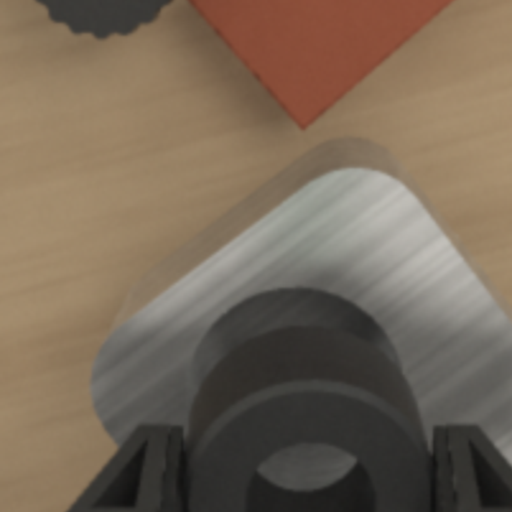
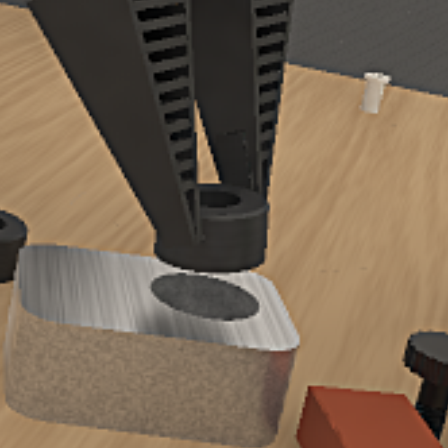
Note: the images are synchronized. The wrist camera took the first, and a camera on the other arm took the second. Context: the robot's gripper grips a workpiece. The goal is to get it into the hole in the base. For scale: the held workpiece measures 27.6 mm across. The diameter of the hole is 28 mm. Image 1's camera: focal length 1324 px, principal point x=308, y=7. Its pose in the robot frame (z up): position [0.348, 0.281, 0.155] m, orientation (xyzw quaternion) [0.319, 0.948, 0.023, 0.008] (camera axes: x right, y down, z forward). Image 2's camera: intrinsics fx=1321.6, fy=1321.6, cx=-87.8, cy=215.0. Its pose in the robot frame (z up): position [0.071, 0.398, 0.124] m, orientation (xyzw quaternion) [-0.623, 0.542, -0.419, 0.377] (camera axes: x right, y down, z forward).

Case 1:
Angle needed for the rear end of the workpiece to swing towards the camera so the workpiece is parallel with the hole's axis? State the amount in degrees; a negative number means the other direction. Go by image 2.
1
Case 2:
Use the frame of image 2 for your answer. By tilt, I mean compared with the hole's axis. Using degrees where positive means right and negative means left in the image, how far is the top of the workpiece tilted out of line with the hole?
-8°
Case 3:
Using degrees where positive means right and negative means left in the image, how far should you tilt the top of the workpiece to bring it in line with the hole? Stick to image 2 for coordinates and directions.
8°
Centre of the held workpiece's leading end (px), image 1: x=304, y=435
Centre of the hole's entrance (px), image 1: x=295, y=396
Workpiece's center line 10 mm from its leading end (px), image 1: x=308, y=480
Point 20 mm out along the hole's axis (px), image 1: x=294, y=457
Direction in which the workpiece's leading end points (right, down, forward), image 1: [-0.05, -0.18, 0.98]
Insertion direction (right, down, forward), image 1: [0.00, -0.05, 1.00]
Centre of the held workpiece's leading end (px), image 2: x=209, y=254
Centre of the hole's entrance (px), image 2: x=204, y=296
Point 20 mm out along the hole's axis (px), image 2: x=220, y=224
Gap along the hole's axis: 12 mm
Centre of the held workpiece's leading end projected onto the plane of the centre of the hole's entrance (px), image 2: x=200, y=296
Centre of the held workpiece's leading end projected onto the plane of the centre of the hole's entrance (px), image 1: x=304, y=400
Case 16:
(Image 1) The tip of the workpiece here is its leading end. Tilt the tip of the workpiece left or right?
Right
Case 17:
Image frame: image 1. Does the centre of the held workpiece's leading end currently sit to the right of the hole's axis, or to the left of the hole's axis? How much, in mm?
Right, 1 mm
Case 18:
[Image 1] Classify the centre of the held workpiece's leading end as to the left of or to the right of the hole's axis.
Right
